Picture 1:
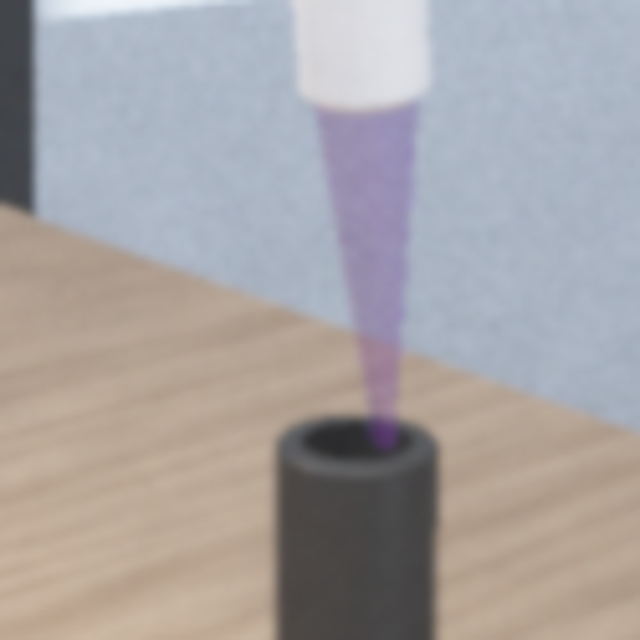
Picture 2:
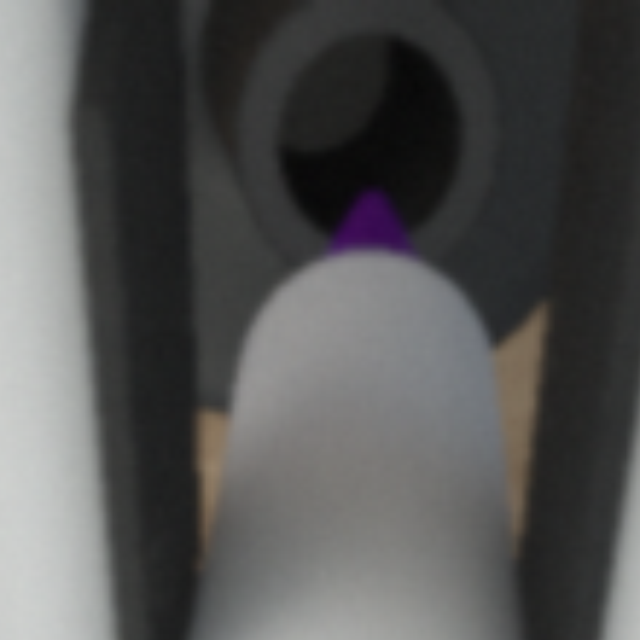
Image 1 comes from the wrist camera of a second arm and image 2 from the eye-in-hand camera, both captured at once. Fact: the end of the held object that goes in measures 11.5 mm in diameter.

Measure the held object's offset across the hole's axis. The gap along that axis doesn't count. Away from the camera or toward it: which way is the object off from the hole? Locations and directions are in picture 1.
toward
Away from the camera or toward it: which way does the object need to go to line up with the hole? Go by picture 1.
away
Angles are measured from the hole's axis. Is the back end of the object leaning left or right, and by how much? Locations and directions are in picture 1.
Left, 3°
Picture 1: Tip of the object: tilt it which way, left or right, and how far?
3° to the left
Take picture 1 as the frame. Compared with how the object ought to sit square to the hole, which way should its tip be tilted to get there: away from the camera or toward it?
Toward it
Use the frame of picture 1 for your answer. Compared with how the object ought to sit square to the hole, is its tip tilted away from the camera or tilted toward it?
Away from the camera
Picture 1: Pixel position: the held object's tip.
[384, 443]
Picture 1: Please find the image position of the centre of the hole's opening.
[357, 440]
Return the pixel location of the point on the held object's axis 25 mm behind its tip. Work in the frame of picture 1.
[373, 232]
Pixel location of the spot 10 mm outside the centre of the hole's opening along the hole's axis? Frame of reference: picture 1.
[357, 354]
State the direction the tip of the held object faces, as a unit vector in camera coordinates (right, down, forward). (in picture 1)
[0.05, 0.98, 0.18]
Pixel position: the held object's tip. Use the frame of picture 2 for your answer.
[373, 211]
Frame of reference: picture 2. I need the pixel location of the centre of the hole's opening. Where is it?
[370, 142]
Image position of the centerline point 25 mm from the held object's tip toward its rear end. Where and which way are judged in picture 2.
[369, 309]
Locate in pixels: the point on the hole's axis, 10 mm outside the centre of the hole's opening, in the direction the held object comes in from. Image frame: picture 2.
[388, 167]
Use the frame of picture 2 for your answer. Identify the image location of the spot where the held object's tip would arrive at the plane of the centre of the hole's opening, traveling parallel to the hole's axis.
[371, 209]
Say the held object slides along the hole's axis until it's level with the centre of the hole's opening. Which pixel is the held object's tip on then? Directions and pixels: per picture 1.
[384, 449]
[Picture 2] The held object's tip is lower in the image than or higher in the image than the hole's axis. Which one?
Lower
